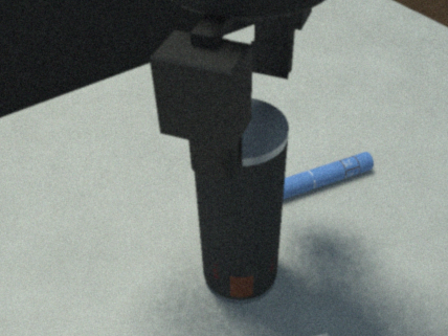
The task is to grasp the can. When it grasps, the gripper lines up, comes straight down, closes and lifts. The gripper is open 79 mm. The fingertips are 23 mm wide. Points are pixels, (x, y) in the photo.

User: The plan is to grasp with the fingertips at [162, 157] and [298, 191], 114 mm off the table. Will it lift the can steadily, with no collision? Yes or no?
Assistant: Yes
